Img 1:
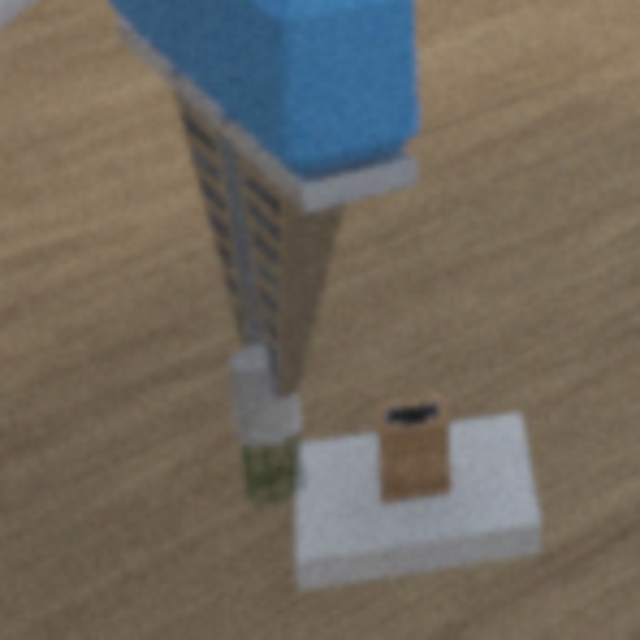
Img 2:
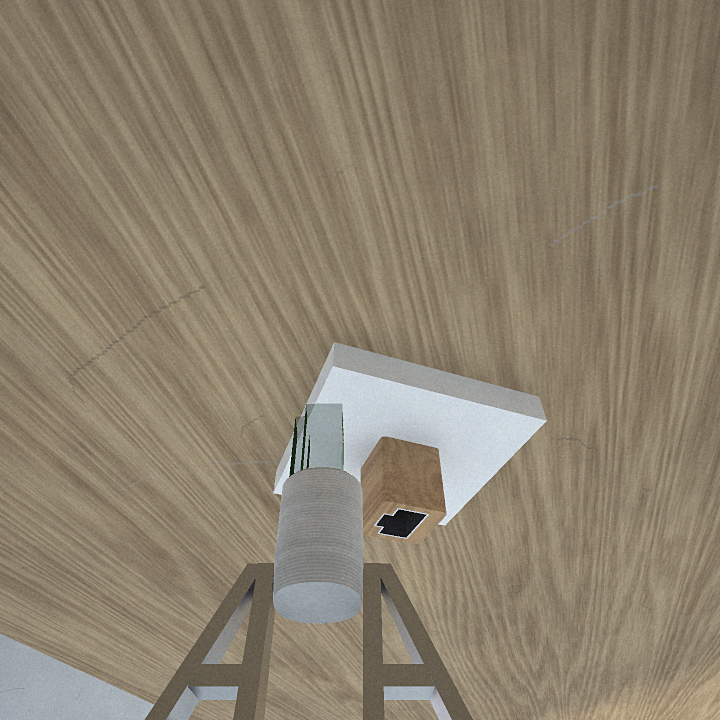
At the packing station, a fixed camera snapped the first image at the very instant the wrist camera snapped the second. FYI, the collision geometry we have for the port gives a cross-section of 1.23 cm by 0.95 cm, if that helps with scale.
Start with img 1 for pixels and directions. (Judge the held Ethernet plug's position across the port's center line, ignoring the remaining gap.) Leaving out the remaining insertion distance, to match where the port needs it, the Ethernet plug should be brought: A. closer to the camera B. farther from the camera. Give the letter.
B
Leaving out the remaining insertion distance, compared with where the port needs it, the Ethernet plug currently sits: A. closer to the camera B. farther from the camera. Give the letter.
A
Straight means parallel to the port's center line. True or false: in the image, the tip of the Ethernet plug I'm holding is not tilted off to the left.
True
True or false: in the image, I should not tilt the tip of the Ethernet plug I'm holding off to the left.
False
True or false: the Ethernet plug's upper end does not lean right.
true
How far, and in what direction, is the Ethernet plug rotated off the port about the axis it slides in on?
20 degrees counterclockwise
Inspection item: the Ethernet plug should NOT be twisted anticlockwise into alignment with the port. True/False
True
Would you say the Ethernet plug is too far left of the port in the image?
Yes
